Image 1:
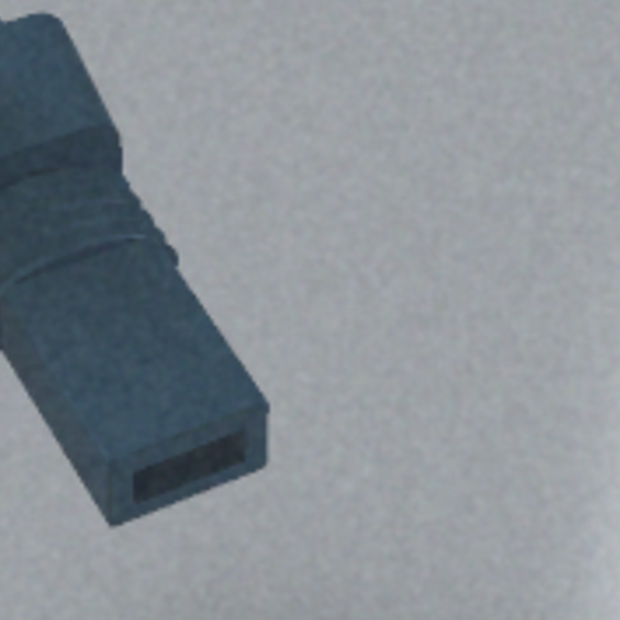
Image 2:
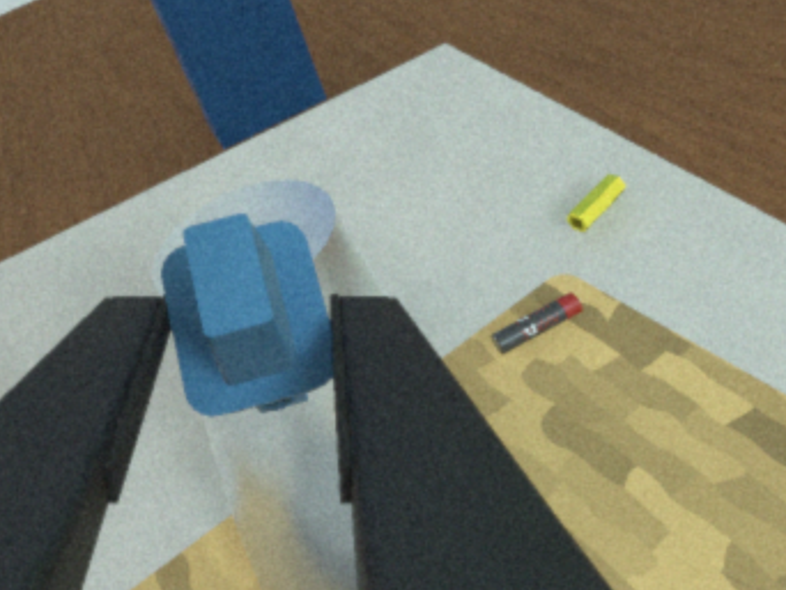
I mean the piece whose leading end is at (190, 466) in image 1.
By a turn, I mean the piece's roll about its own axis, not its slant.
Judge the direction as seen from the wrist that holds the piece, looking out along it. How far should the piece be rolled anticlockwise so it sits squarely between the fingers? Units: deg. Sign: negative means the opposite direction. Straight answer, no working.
-15

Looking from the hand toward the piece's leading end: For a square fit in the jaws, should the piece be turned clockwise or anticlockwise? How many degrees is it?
clockwise, 15°

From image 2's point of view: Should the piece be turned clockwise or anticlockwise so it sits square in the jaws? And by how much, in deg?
clockwise, 15°
